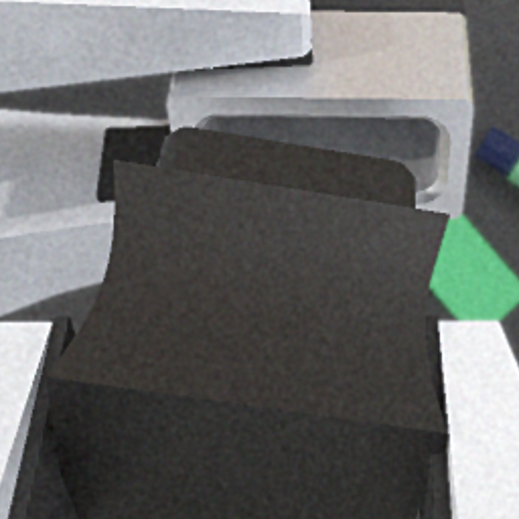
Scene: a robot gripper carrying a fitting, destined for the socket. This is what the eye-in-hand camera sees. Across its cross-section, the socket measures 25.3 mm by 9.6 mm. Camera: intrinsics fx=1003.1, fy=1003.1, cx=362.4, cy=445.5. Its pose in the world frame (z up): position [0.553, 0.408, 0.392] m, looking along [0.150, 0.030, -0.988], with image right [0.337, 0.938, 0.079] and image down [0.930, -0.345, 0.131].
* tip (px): [289, 178]
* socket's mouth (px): [322, 161]
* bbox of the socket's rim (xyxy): [202, 122, 440, 197]
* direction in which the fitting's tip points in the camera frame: [0.06, -0.81, 0.59]
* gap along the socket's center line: 9 mm
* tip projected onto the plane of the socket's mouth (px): [294, 122]
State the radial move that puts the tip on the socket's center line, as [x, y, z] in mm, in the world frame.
[4.2, 1.7, -3.3]
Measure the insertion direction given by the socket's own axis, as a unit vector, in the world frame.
[-0.66, 0.31, -0.68]
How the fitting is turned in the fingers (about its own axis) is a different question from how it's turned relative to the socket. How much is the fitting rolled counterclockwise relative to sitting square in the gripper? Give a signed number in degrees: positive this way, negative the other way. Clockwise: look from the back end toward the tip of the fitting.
-8.4
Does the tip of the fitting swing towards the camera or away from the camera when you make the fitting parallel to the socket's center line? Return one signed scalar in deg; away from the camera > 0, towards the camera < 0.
0.3
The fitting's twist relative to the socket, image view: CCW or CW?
CW
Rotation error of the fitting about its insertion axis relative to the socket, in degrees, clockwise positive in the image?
+8.6
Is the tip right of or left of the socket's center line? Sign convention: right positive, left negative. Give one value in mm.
-3
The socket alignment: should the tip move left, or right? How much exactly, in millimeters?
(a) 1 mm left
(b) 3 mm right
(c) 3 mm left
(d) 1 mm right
b
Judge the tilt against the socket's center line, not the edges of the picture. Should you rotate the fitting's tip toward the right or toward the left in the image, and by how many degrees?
Toward the left, 2.7°
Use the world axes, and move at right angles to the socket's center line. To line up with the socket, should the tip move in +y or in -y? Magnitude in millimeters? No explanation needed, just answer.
+y, 2 mm
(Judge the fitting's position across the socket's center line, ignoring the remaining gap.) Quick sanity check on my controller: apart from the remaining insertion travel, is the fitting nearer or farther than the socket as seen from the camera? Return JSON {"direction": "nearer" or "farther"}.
{"direction": "nearer"}
